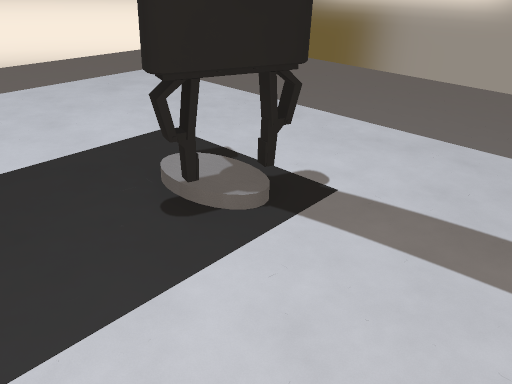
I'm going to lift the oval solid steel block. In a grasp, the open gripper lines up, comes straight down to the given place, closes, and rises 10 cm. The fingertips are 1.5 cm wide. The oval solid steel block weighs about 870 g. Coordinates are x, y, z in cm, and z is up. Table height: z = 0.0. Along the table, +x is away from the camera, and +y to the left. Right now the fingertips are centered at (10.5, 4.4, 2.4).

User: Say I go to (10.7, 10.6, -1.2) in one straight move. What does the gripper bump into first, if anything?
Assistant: The oval solid steel block
